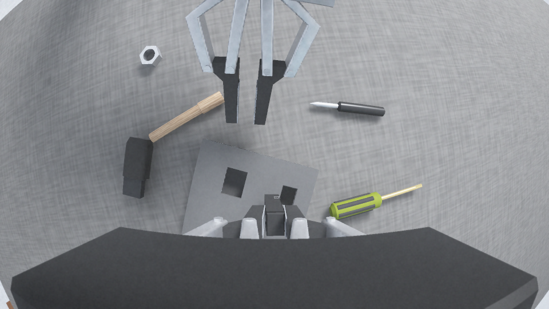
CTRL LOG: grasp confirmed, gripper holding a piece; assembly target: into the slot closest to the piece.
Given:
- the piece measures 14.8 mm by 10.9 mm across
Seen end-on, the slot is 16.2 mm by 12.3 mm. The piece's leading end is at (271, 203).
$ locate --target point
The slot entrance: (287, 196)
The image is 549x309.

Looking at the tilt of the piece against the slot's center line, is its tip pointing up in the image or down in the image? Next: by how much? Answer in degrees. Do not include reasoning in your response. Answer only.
2° up
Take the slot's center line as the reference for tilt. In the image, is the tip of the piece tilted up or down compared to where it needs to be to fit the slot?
up
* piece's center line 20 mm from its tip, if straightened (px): (273, 209)
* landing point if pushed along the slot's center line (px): (270, 200)
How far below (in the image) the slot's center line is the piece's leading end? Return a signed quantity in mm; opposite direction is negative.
3
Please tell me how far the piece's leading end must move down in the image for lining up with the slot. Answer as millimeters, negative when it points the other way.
-3
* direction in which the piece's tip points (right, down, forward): [-0.06, -0.06, 1.00]
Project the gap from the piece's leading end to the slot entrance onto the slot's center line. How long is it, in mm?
Unclear when looking along the axis: about 0 to 13 mm. A look from the side would settle it.
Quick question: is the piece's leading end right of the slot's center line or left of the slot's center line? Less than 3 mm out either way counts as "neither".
left
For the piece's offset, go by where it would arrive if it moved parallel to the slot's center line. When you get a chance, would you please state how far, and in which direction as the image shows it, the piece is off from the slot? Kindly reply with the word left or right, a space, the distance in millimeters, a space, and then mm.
left 14 mm
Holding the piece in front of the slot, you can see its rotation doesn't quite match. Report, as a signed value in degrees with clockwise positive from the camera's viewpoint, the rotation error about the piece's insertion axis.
-15 degrees
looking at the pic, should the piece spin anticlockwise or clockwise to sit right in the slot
clockwise
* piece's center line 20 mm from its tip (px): (272, 210)
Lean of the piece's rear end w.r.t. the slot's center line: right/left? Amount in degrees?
1° left
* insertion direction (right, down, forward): [-0.09, -0.02, 1.00]
